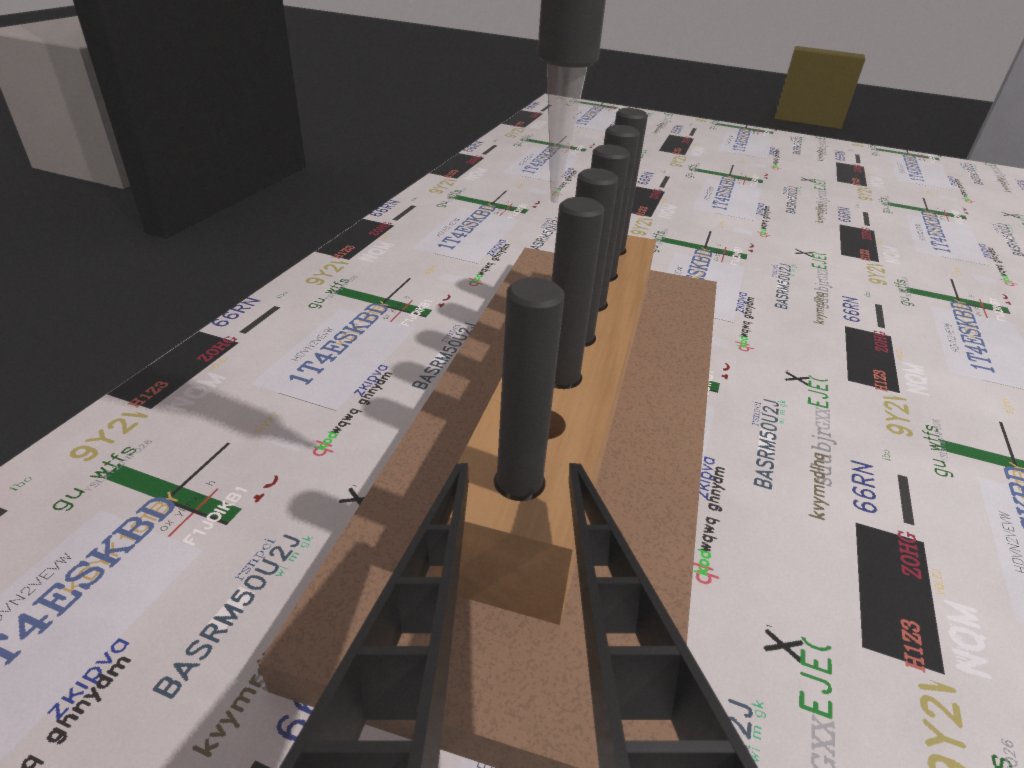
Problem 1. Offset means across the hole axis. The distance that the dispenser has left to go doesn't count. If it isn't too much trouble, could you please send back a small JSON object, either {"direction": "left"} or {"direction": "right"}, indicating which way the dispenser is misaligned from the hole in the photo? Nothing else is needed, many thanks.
{"direction": "left"}

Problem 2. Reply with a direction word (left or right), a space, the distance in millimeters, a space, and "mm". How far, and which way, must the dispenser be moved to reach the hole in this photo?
right 2.9 mm

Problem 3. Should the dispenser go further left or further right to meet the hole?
right

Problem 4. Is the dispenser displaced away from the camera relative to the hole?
No

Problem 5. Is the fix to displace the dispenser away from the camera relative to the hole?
Yes
